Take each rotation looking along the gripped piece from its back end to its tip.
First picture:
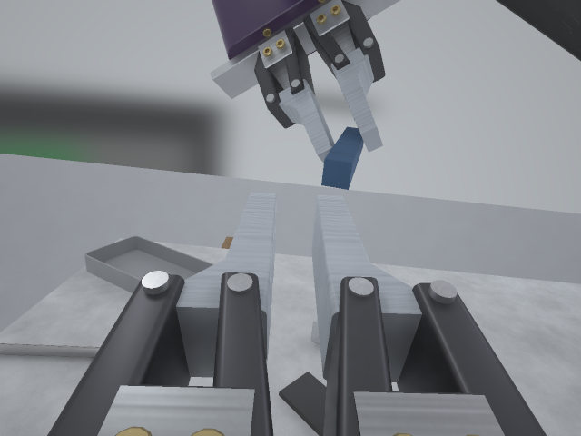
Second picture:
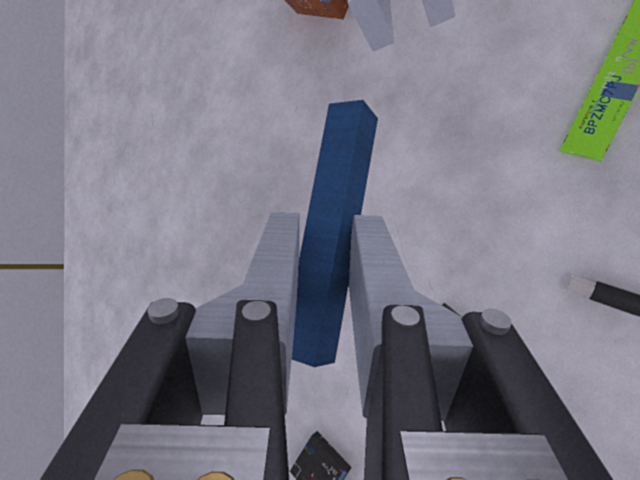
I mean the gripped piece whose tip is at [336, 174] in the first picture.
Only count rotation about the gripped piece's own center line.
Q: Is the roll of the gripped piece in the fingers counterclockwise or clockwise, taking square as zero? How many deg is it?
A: 32 degrees counterclockwise
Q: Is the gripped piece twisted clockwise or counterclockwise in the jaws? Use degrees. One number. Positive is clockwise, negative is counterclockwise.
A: -32
